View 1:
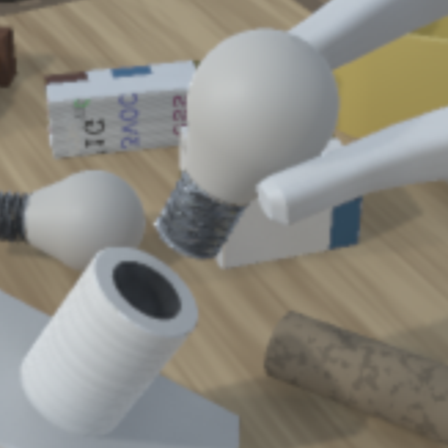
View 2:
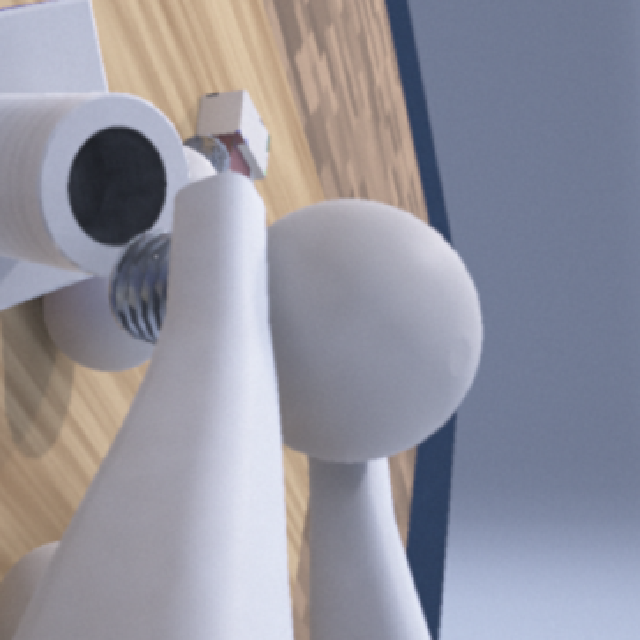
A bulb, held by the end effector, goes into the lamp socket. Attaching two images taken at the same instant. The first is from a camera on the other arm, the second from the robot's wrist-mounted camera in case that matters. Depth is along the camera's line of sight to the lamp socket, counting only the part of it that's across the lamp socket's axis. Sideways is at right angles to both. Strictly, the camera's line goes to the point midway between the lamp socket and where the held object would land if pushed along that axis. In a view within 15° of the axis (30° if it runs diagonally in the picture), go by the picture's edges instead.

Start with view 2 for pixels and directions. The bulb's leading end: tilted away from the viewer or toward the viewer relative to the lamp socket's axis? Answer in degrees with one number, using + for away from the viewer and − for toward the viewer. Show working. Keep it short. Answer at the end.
If it were straight, the bulb would be seen about 37° from end-on
It's seen about 43° from end-on
Its back end leans 43 - 37 = 6° away from the viewer, so its leading end points toward the viewer
Answer: -6

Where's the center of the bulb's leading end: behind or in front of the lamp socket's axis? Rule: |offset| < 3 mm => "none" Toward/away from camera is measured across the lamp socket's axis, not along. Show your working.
View 2: leading end at (148, 284), lamp socket at (118, 186)
View 1: leading end at (186, 239), lamp socket at (146, 289)
Let g be the gap along the axis, d the offset away from view 2's camera, and s the offset downward in view 2
s ≈ 11.4 mm
In view 2 it looks 4.6 mm out along the axis: 0.57 g + 0.82 d - 0.06 s = 4.6
In view 1 it looks 12.3 mm out along the axis: 0.84 g + 0.08 d + 0.54 s = 12.3
Solving: g = 7.2 mm, d = 1.5 mm
Answer: none

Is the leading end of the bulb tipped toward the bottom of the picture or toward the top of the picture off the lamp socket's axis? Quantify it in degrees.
1° up

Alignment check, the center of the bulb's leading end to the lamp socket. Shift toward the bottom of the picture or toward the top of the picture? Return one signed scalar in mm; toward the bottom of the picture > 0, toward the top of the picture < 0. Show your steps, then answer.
Leading end at (148, 284), lamp socket at (118, 186)
Gap along the axis ≈ 7.3 mm
Pushed straight in, it lands at (115, 277)
Its miss has a component of 90.3 px toward the bottom of the picture
Scale that way ≈ 7.94 px/mm
Offset = 90.3 / 7.94 = 11.4 mm
Answer: -11.4
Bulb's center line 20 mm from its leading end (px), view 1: (234, 154)
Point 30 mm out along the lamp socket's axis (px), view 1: (233, 173)
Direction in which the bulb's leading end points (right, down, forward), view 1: [-0.40, 0.72, 0.58]
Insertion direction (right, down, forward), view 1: [-0.47, 0.63, 0.61]
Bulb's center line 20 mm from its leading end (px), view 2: (271, 312)
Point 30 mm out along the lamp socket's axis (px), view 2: (281, 202)
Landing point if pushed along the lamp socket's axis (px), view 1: (167, 264)

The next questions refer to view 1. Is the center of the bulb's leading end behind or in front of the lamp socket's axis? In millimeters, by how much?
11.5 mm behind

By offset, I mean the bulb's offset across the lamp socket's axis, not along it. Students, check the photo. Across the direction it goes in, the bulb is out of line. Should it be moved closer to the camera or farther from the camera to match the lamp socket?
Closer

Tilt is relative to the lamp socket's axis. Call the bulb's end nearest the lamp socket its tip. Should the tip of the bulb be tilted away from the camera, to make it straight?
Yes
